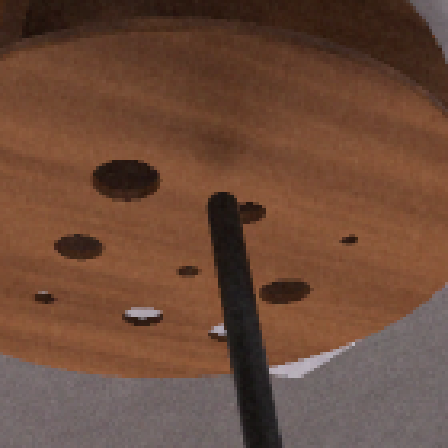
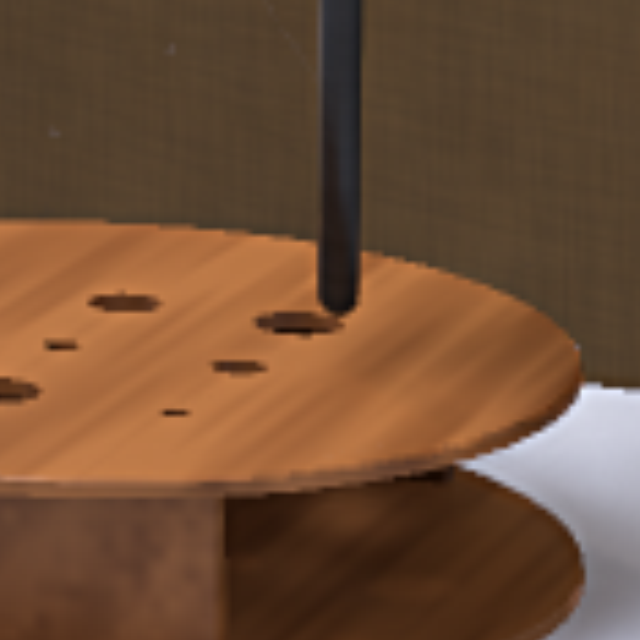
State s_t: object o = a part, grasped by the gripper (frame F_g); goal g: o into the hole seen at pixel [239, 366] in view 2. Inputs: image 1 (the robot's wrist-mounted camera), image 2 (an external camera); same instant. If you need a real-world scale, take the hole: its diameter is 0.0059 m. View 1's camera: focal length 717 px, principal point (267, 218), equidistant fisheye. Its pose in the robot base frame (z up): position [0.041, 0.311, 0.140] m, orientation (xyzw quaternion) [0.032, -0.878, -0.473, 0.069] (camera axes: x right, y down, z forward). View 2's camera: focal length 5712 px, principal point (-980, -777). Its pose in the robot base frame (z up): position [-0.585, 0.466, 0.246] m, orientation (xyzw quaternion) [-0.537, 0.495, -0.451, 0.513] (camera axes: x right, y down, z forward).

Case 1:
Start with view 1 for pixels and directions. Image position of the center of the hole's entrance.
(247, 213)

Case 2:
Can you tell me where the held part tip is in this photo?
(220, 194)

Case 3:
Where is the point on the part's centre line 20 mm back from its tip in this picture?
(242, 327)

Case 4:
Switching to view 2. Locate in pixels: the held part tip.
(338, 315)

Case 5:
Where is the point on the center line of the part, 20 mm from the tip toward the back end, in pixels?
(340, 135)

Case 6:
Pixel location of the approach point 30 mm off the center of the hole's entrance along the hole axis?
(236, 90)

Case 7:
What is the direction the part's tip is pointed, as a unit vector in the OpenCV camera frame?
[0.02, 0.99, 0.14]

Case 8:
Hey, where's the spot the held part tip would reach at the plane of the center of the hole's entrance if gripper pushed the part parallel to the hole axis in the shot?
(338, 354)

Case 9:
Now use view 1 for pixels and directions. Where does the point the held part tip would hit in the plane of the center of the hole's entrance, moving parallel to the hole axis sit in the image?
(218, 169)

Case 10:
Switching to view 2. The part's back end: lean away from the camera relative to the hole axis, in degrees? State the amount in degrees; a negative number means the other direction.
-4

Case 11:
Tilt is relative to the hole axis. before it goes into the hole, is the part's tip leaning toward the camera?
no

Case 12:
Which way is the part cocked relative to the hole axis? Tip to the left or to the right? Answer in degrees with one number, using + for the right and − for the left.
-1

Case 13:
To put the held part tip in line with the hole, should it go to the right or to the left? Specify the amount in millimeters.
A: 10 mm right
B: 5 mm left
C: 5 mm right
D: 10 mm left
D

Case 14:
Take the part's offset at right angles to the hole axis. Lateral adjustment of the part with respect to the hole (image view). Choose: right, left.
Left

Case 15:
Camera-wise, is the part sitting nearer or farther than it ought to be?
farther

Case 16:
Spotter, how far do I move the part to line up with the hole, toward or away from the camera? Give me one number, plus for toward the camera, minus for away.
+6 mm

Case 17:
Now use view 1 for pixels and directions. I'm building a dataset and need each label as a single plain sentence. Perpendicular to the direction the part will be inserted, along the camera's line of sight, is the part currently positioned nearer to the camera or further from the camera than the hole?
It is positioned nearer to the camera.

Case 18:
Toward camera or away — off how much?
12 mm toward the camera.
